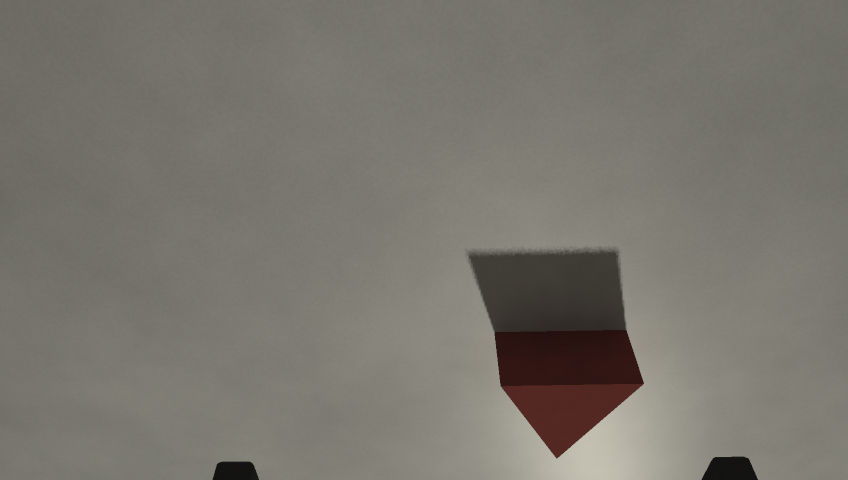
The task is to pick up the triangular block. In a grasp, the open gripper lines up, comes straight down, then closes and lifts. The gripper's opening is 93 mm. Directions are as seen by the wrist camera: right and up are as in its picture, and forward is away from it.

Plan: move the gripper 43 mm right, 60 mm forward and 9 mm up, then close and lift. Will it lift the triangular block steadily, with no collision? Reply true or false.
true
